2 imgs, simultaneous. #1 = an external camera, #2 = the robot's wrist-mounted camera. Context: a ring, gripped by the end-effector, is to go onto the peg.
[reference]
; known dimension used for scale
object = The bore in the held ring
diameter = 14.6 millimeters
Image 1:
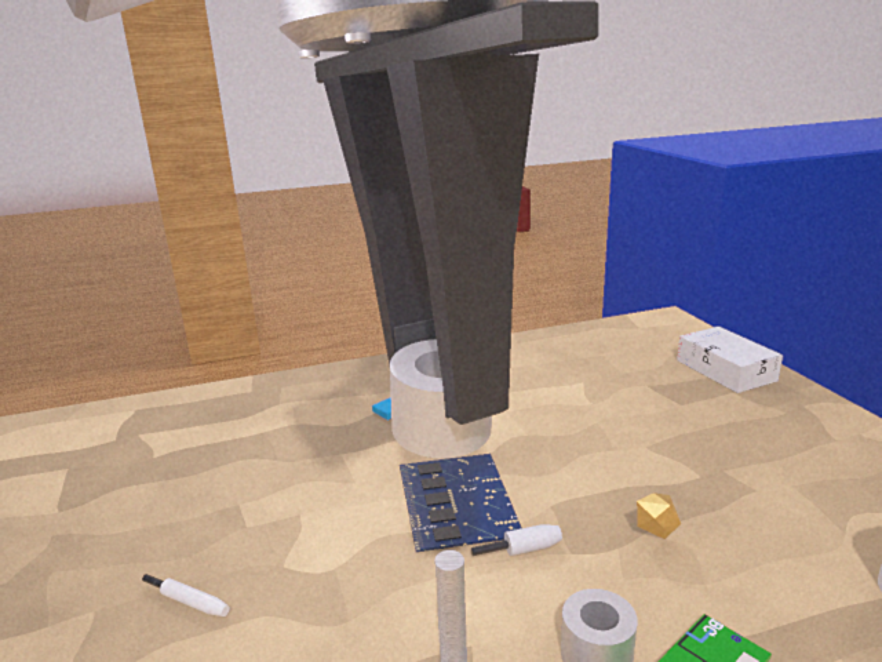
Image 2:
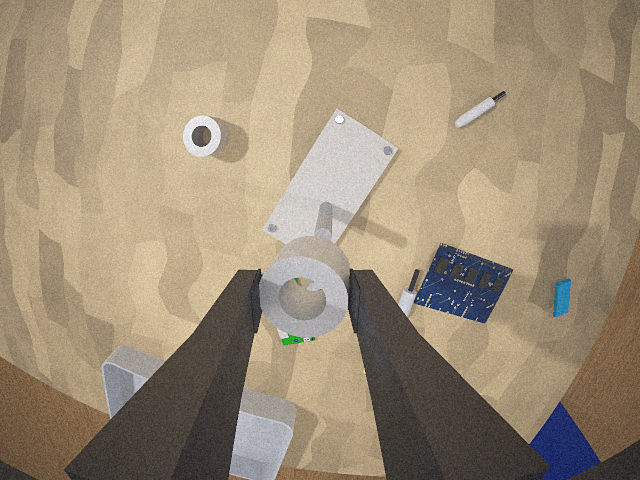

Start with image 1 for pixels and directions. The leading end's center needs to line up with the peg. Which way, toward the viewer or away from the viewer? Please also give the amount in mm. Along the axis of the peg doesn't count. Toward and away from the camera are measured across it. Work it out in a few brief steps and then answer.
Image 1: leading end at (441, 428), peg at (449, 560)
Image 2: leading end at (312, 272), peg at (322, 236)
Let g be the gap along the axis, d the offset away from image 1's camera, and s the offset to the right in image 1
s ≈ -0.6 mm
In image 1 it looks 35.1 mm out along the axis: 0.75 g + 0.66 d = 35.1
In image 2 it looks -2.2 mm across the axis (right is positive): 0.94 d - 0.35 s = -2.2
Solving: g = 49.1 mm, d = -2.6 mm
Answer: 2.6 mm away
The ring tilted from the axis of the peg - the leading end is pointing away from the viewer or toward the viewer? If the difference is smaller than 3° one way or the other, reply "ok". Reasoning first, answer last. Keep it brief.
Leading end at (441, 428)
10 mm back along its center line: (442, 398)
If it were straight, that would be at (440, 396)
The difference has a component of 1.4 px toward the viewer
At about 1.75 px/mm, that's 1.4 / 1.75 = 0.8 mm
Its rear end leans asin(0.8 / 10) = 5° that way, so its leading end points away from the viewer
Answer: Away
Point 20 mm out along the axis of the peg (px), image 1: (447, 507)
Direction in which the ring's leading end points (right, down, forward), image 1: [0.00, 0.88, 0.47]
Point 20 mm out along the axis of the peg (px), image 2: (321, 250)
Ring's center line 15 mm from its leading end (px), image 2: (305, 291)
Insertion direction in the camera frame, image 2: [0.05, -0.28, 0.96]
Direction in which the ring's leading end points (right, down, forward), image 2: [0.14, -0.28, 0.95]
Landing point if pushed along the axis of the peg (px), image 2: (318, 233)
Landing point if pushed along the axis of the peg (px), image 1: (447, 566)
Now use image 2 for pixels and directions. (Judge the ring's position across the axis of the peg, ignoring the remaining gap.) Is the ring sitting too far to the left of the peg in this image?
Yes
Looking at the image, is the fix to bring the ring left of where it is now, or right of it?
The fix is to bring it right.
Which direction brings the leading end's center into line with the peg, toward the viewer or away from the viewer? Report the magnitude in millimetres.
1.4 mm away
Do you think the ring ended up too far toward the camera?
Yes
